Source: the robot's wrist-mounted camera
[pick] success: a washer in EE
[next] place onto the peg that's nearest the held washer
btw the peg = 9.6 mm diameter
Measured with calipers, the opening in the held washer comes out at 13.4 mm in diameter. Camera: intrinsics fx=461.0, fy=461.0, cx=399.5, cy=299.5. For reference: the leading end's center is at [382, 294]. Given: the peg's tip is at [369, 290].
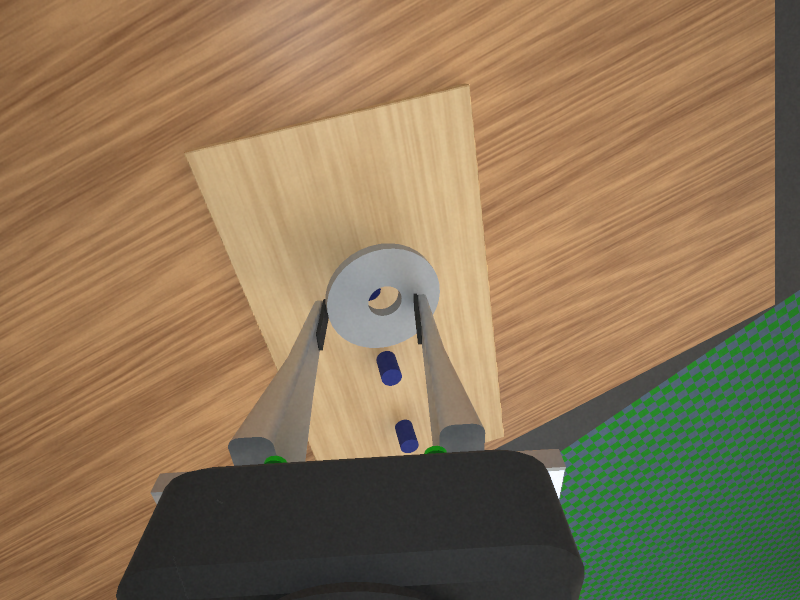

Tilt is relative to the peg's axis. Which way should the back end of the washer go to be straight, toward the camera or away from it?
Toward the camera, by 4°.
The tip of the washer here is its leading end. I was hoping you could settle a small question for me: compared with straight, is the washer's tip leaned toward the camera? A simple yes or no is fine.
Yes
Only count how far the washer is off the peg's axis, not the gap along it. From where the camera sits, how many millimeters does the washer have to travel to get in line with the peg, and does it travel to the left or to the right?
4.3 mm, to the left
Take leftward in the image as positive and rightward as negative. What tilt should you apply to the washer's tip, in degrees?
-3°
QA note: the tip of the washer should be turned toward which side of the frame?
Right
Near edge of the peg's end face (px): [365, 280]
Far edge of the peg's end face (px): [372, 300]
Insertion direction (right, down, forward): [-0.21, -0.49, 0.85]
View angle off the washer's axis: 35°
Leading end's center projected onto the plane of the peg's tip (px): [379, 287]
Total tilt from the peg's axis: 5°
